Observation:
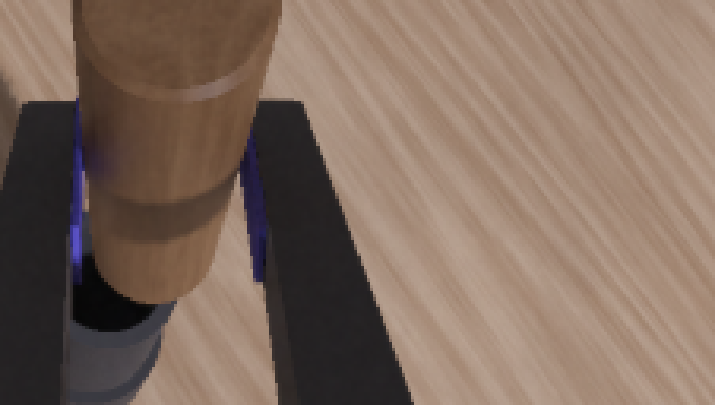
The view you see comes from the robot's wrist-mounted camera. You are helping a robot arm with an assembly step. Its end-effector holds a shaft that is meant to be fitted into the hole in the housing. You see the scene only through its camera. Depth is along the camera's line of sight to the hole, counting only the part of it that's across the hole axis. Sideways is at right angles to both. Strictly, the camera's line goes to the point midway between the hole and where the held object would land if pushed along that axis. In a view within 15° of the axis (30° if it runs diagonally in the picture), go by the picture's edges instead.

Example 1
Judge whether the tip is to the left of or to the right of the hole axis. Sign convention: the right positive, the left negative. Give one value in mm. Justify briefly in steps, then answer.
Tip at (153, 244), hole at (107, 276)
Gap along the axis ≈ 22.4 mm
Pushed straight in, it lands at (134, 286)
Its miss has a component of 28.7 px to the right
Scale that way ≈ 6.25 px/mm
Offset = 28.7 / 6.25 = 4.6 mm
Answer: 4.6

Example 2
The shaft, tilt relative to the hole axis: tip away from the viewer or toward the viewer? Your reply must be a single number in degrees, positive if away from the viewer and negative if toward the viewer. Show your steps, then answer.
Tip at (153, 244)
50 mm back along its center line: (164, 130)
If it were straight, that would be at (214, 104)
The difference has a component of 41.5 px toward the viewer
At about 8.35 px/mm, that's 41.5 / 8.35 = 5.0 mm
Its upper end leans asin(5.0 / 50) = 6° that way, so its tip points away from the viewer
Answer: 6

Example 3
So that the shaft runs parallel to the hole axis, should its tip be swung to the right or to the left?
Left

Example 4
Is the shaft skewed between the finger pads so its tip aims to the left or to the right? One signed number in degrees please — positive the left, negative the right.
0
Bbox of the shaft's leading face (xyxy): [98, 191, 208, 298]
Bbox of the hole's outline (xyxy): [51, 223, 164, 332]
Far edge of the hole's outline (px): (127, 227)
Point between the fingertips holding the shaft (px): (161, 122)
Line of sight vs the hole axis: 17°
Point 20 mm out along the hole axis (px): (121, 238)
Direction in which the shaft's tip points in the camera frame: [0.03, 0.31, 0.95]
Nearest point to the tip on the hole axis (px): (123, 233)
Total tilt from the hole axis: 7°
